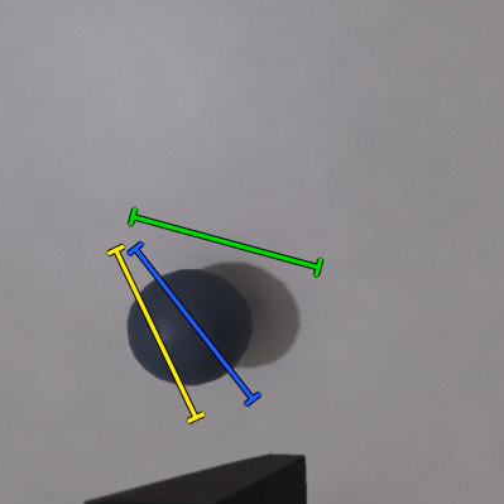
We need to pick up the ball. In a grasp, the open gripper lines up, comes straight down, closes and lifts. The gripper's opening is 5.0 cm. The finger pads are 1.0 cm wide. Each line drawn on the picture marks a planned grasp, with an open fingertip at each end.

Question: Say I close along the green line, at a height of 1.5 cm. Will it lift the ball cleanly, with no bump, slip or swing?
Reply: No
